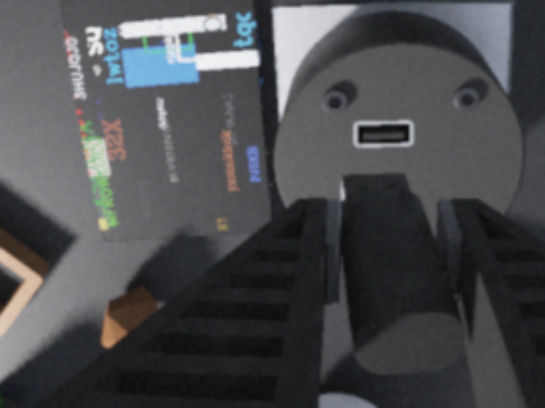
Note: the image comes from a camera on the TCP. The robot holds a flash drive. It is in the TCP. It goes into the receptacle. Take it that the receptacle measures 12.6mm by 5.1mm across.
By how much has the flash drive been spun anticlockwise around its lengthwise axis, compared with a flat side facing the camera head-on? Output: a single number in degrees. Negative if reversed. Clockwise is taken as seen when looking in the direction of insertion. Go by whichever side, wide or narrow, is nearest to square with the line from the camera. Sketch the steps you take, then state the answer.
Across its tip, its midline runs from [341, 185] to [404, 183]
Square to the camera, that would run from [342, 191] to [404, 176]
So it's rolled about 13° clockwise
Answer: -13
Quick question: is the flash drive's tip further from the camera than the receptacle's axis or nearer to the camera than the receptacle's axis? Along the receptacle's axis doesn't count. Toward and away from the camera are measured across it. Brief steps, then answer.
Tip at [373, 184], receptacle at [383, 133]
Gap along the axis ≈ 33.4 mm
Pushed straight in, it lands at [369, 120]
Its miss has a component of 14.7 px nearer to the camera
Scale that way ≈ 4.01 px/mm
Offset = 14.7 / 4.01 = 3.7 mm
Answer: Nearer
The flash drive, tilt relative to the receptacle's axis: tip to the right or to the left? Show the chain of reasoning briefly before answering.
Tip at [373, 184]
30 mm back along its center line: [393, 271]
If it were straight, that would be at [378, 272]
The difference has a component of 14.9 px to the right
At about 6.68 px/mm, that's 14.9 / 6.68 = 2.2 mm
Its back end leans asin(2.2 / 30) = 4° that way, so its tip points to the left
Answer: Left
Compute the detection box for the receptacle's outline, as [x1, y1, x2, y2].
[356, 123, 410, 144]
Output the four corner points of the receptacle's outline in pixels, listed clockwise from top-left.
[356, 124], [410, 123], [410, 143], [356, 144]
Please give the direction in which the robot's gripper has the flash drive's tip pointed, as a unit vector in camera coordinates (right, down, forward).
[-0.06, -0.43, 0.90]
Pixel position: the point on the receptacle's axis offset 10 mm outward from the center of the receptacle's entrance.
[385, 151]
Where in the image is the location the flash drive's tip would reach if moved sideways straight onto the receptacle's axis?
[390, 199]
